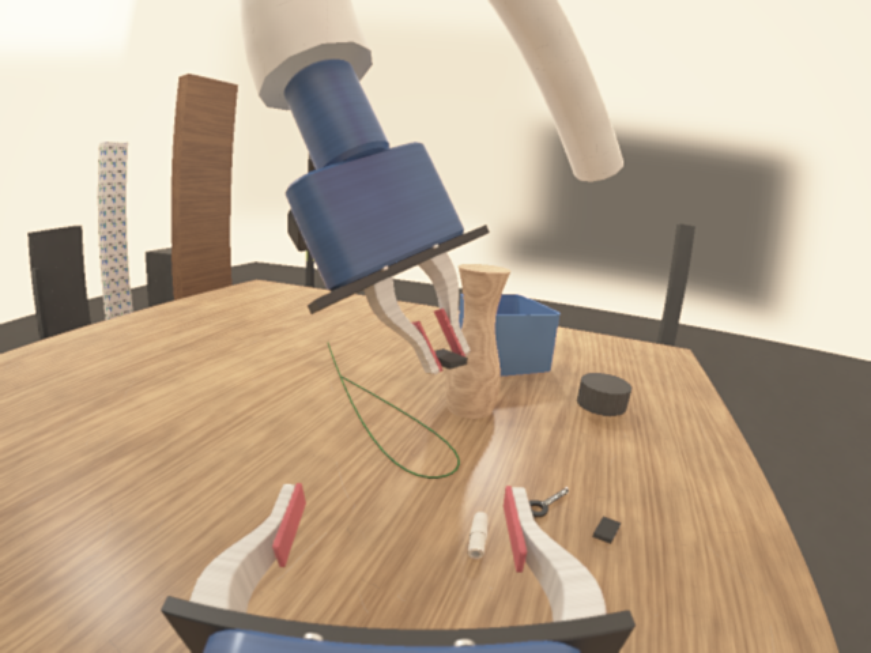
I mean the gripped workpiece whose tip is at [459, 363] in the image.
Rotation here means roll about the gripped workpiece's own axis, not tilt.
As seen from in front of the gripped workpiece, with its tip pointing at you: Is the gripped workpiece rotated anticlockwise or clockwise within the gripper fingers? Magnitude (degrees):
19.5° clockwise
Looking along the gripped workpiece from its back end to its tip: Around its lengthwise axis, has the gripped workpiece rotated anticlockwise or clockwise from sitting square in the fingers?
Anticlockwise
